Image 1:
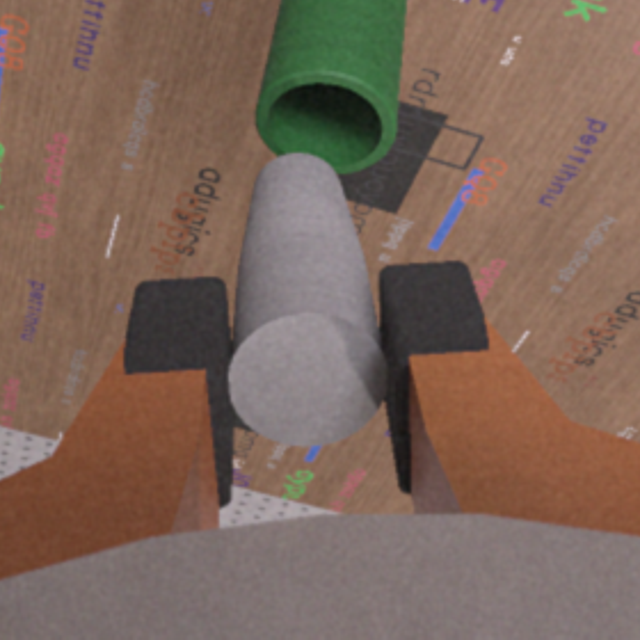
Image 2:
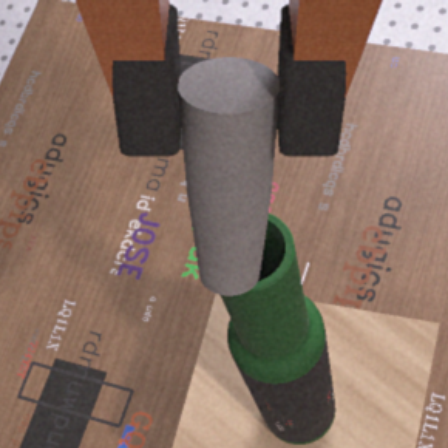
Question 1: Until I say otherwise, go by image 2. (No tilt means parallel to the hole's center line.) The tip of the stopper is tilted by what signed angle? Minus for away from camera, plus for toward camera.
+16°
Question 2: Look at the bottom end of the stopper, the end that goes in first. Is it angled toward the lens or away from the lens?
toward
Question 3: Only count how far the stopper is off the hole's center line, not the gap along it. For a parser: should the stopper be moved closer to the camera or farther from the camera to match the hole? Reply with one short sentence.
It should be moved farther from the camera.
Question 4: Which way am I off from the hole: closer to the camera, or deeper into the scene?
Closer to the camera.
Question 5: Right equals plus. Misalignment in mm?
-5 mm
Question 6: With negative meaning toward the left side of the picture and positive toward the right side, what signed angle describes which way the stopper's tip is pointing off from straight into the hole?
-15°
